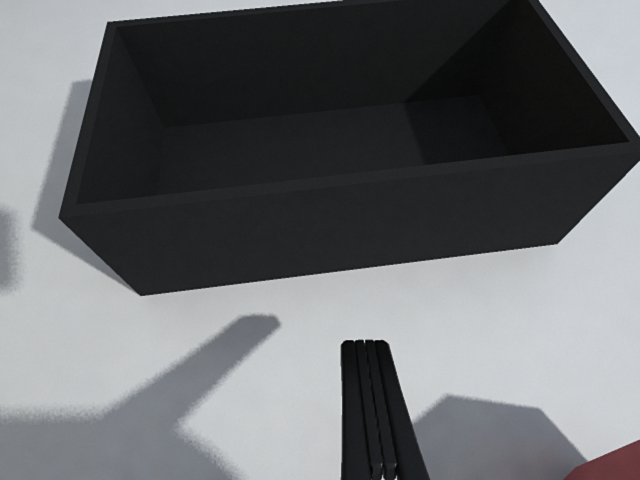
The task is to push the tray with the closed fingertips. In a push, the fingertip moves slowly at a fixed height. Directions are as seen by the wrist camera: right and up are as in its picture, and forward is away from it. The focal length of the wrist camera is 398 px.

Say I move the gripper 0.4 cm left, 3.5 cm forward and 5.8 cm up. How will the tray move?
It slides along with almost no turn.

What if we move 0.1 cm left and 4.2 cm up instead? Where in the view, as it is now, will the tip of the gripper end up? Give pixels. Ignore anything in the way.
(358, 190)

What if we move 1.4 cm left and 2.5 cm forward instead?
(313, 325)
